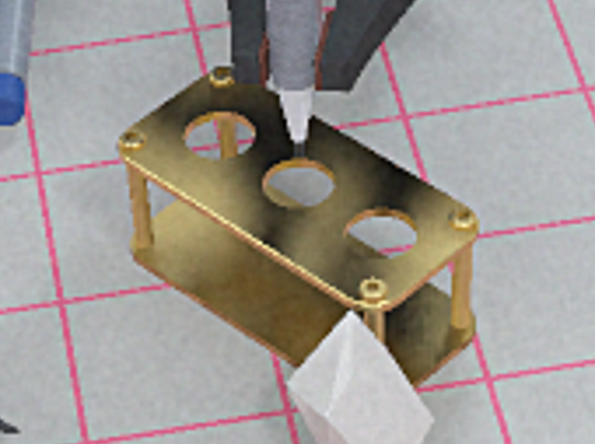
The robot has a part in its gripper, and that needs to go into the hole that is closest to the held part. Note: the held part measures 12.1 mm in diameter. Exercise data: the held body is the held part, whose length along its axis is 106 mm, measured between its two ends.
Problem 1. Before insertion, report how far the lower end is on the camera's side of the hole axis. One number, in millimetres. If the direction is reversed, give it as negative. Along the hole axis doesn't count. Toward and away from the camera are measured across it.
-1.4
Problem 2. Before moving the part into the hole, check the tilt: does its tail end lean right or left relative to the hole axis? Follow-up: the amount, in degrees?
0.0 degrees
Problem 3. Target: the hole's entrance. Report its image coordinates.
(298, 183)
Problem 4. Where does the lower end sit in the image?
(299, 156)
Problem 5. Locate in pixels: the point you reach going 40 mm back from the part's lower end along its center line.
(292, 29)
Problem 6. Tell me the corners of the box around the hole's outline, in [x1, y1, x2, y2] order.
[262, 159, 334, 208]
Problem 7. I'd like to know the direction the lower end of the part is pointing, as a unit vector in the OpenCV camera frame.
[0.05, 0.60, 0.80]
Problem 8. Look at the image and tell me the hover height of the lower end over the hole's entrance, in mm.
7.7 mm
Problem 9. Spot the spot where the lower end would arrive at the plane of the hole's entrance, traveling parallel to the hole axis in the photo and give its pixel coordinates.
(300, 179)
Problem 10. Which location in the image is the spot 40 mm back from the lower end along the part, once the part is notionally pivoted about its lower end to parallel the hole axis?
(292, 29)
